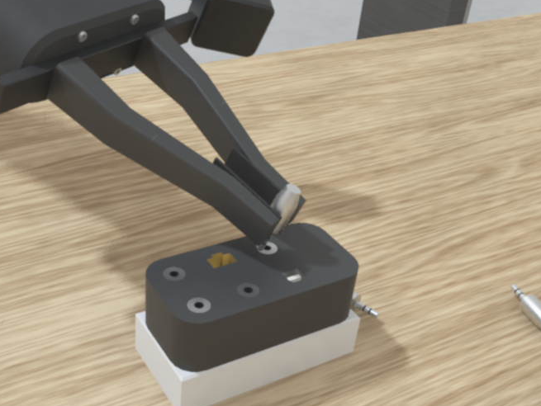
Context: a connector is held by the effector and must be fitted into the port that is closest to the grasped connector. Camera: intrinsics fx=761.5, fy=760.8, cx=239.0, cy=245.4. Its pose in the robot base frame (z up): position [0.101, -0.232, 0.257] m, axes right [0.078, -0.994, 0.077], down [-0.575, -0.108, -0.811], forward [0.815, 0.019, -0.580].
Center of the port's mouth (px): [266, 247]
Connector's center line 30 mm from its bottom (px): [287, 198]
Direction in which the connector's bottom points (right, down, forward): [-0.41, 0.74, 0.53]
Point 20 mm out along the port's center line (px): [271, 212]
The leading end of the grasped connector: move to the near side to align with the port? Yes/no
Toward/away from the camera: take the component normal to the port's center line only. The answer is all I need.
No
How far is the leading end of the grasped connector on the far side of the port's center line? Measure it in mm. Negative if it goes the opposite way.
-4.2
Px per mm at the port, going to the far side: 1.2
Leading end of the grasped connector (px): [259, 249]
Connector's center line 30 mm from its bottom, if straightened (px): [265, 193]
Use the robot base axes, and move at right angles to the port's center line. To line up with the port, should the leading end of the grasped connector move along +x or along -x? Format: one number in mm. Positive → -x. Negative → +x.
-4.1
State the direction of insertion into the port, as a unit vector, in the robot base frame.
[0.00, 0.00, -1.00]
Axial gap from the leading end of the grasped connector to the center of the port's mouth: 1.7 mm
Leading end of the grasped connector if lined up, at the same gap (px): [267, 244]
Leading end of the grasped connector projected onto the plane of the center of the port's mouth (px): [258, 252]
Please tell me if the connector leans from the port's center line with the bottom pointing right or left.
Left
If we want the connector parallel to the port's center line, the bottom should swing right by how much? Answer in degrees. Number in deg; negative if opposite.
20
